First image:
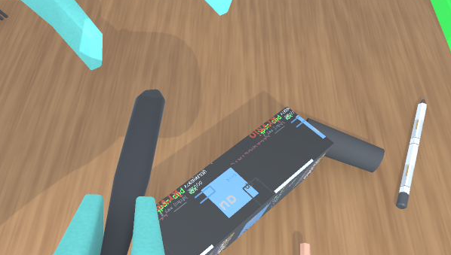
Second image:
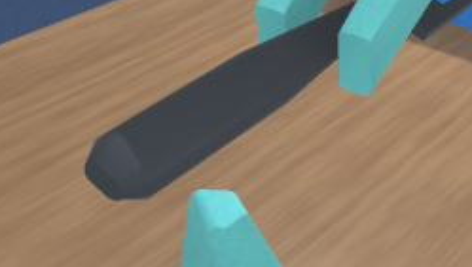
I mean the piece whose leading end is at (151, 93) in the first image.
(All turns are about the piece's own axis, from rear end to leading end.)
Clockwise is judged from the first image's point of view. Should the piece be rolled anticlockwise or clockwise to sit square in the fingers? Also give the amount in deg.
16° clockwise
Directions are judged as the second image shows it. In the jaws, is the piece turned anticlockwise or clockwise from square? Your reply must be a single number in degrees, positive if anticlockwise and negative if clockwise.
-16
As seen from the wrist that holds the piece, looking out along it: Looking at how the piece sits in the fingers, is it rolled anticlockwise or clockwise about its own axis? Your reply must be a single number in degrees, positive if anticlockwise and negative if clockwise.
16
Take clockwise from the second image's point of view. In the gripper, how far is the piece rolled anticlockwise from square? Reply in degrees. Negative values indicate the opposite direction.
-16
